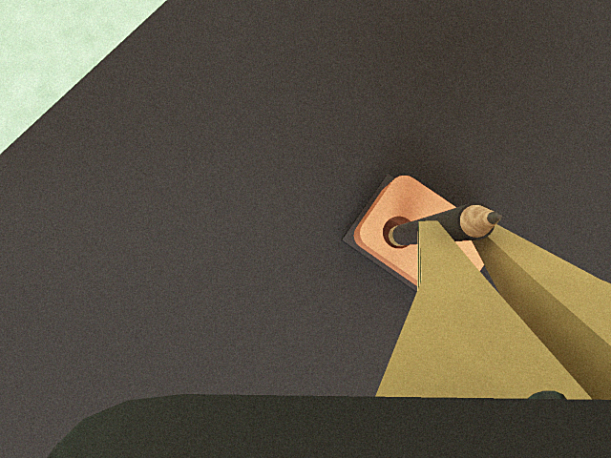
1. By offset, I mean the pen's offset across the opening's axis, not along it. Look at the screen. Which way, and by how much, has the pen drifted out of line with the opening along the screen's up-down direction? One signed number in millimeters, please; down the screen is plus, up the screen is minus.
+1.9 mm
